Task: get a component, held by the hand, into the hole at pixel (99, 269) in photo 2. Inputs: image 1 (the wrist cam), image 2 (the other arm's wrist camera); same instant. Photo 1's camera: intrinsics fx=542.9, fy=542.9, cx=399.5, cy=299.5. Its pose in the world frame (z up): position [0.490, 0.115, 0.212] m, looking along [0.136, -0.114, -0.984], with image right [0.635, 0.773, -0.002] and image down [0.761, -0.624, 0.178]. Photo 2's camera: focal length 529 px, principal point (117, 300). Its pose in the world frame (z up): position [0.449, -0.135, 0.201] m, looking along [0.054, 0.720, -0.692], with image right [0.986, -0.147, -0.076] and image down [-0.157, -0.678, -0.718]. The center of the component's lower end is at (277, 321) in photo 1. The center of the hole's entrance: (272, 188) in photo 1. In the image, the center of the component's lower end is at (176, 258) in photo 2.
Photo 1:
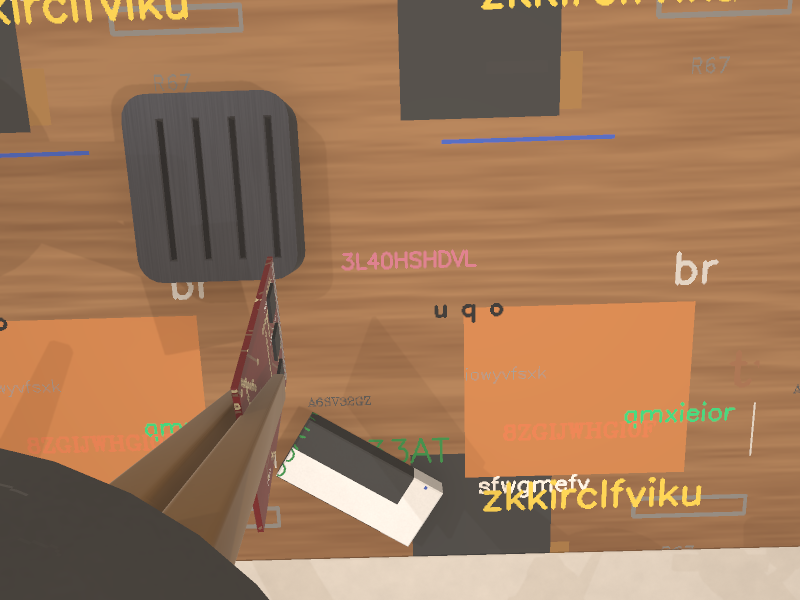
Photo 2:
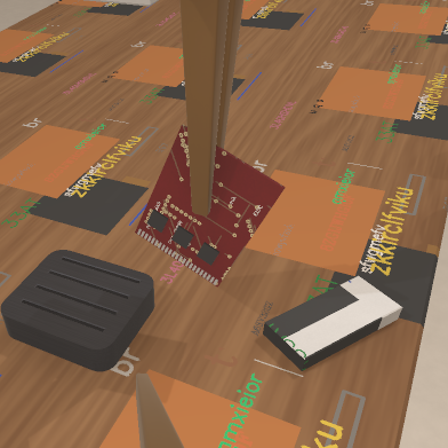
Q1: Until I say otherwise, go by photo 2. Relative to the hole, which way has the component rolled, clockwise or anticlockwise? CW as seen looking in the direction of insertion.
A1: Clockwise
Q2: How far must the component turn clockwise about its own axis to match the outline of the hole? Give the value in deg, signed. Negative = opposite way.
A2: -2.0
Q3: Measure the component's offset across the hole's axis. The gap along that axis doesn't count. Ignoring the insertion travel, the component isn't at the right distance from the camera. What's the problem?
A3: It's too close to the camera.
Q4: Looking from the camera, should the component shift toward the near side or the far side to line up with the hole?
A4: Far side
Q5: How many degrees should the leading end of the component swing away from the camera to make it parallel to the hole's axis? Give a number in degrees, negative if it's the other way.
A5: -7.5
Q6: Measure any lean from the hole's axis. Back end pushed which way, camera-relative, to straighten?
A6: Away from the camera.
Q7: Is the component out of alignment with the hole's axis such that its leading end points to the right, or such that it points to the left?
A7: Left
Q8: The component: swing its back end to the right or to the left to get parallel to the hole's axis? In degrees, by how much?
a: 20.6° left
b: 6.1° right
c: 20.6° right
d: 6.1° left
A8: a
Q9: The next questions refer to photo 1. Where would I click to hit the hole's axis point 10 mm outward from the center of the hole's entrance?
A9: (265, 187)
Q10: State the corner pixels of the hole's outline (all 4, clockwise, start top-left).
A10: (264, 116), (270, 116), (280, 256), (274, 256)
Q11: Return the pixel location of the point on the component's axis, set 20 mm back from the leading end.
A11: (270, 358)
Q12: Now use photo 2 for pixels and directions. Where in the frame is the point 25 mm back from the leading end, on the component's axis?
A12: (196, 221)
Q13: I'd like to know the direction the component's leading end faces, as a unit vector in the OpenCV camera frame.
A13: [-0.28, 0.61, 0.74]
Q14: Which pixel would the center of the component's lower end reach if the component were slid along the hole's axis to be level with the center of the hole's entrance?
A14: (176, 288)
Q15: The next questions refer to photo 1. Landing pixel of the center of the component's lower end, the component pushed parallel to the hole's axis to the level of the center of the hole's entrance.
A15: (289, 309)
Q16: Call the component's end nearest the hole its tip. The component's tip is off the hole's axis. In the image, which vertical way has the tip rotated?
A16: Up
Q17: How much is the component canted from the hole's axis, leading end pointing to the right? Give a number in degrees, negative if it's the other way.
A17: -4.7
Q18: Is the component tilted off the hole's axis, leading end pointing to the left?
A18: Yes
